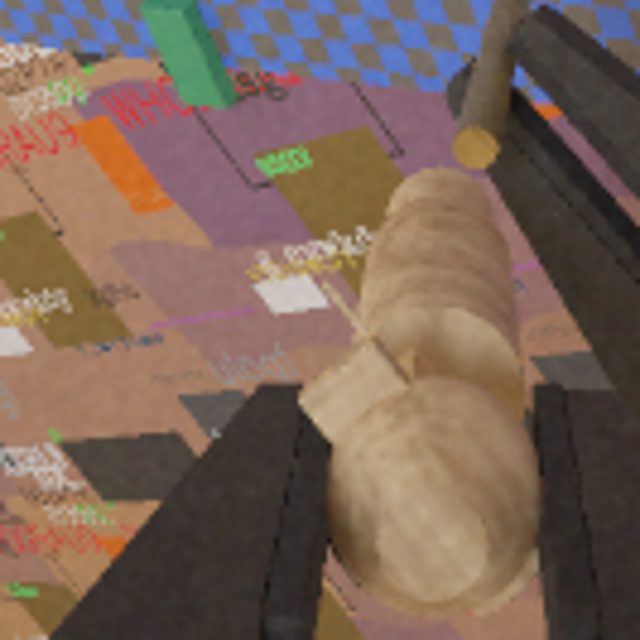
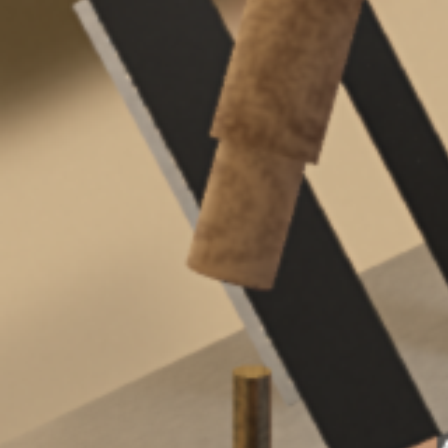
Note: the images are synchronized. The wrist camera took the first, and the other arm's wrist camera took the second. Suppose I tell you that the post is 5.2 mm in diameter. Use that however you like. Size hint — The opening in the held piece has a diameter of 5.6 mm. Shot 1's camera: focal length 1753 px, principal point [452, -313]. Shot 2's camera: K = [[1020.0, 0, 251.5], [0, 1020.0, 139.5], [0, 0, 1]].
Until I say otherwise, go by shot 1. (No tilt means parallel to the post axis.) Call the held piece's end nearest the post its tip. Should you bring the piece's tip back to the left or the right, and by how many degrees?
The right, 4.1°

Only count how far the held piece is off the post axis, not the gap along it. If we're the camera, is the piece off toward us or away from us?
away from us

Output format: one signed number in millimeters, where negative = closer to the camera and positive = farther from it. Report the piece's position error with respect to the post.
2.5

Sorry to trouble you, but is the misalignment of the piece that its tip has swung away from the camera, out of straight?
Yes

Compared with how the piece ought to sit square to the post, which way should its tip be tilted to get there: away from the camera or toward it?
Toward it

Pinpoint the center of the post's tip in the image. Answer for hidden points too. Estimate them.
[474, 148]

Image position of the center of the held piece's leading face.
[440, 220]

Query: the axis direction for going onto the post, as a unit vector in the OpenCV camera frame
[0.13, -0.23, 0.96]

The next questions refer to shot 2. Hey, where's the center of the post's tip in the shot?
[251, 371]

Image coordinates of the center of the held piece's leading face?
[228, 277]

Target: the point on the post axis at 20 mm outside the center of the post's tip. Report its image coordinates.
[251, 219]

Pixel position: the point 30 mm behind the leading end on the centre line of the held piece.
[289, 54]

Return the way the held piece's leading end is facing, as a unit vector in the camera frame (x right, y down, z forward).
[-0.27, 0.96, 0.00]

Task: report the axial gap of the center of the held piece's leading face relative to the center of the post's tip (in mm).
12.5 mm

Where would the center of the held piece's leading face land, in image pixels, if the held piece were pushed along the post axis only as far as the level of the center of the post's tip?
[228, 371]

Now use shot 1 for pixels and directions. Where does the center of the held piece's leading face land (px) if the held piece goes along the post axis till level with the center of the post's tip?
[455, 163]
